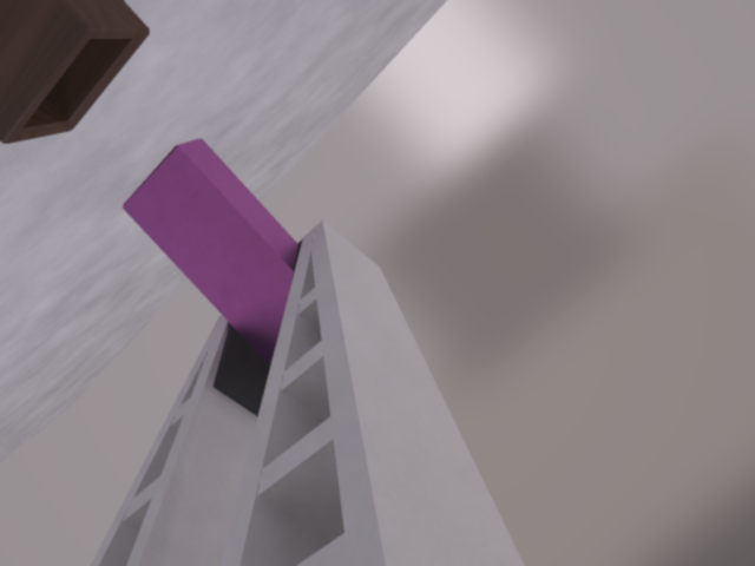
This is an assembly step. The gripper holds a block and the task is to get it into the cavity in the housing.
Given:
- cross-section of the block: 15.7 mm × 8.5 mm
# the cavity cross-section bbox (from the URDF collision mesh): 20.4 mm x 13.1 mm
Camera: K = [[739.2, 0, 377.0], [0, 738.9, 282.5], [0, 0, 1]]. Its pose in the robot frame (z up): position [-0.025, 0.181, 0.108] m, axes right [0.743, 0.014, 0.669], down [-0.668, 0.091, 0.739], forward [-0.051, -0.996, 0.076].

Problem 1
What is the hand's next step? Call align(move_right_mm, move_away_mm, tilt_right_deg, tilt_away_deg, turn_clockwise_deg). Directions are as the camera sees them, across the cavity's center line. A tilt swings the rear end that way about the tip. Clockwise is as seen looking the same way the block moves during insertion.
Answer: align(-0.4, -1.0, 0, 0, 0)
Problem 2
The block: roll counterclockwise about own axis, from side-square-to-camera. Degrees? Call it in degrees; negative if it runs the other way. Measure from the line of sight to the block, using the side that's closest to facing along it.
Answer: 29.4
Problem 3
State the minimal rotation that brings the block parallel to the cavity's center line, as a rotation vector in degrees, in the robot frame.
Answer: [0, 0, 0]
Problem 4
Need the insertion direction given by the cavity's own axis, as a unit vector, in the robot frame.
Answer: [0.00, 0.00, -1.00]
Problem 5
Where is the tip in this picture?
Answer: (160, 171)
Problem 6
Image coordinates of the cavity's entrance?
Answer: (79, 86)
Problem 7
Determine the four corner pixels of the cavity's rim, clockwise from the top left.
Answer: (89, 43), (136, 41), (71, 123), (21, 133)
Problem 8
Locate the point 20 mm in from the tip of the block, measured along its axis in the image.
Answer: (241, 258)
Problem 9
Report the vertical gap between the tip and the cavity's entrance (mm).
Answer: 18.8
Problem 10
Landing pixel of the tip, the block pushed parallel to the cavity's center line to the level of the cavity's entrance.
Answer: (83, 87)
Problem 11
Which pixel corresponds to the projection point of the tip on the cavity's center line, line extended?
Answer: (157, 171)
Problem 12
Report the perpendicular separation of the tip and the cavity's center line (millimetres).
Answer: 1.1
